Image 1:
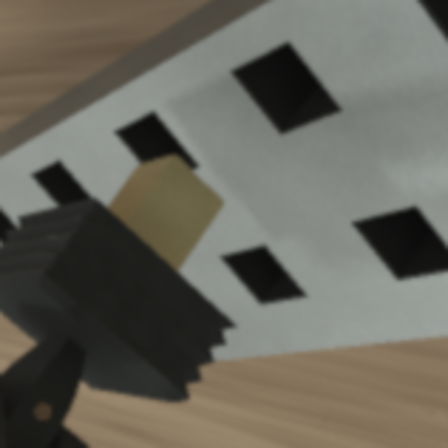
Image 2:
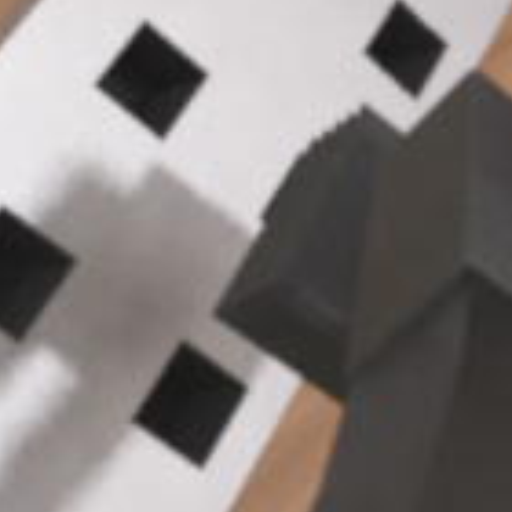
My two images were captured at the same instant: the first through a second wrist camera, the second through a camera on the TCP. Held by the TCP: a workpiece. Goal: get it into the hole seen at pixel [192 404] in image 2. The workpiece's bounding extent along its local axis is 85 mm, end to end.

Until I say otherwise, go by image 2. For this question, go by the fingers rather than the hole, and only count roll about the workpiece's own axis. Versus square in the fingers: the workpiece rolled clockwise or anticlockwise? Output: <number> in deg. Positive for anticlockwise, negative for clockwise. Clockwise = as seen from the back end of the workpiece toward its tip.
0.0

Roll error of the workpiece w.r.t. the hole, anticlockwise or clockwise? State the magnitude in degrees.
0.6° clockwise

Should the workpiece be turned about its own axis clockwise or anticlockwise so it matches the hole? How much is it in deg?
0.6° anticlockwise

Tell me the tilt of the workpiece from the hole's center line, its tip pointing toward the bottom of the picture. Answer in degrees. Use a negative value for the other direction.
11.1

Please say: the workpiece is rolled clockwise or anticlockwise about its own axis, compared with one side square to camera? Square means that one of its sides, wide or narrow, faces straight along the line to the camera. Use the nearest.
anticlockwise

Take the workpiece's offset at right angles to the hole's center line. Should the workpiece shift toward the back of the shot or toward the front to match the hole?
Toward the front

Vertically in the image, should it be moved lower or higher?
Lower
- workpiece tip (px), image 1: (181, 182)
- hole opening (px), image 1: (284, 90)
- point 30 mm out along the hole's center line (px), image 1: (166, 233)
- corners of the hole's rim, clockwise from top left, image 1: (233, 72), (288, 44), (338, 109), (281, 132)
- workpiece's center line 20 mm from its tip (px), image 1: (104, 291)
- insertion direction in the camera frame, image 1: [0.61, -0.68, 0.39]
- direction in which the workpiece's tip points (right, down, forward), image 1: [0.58, -0.78, 0.23]
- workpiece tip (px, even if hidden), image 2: (289, 316)
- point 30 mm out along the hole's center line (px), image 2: (312, 405)
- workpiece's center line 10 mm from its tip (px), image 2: (328, 296)
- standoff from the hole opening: 14.5 mm
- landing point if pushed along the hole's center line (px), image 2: (234, 321)
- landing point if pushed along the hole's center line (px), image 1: (233, 120)

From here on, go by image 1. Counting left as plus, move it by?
-2.9 mm

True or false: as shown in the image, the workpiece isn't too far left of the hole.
False

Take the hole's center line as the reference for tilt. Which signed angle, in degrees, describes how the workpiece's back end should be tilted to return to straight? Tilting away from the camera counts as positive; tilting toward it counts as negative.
-10.3°

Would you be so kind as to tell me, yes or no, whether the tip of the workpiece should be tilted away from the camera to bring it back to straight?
Yes
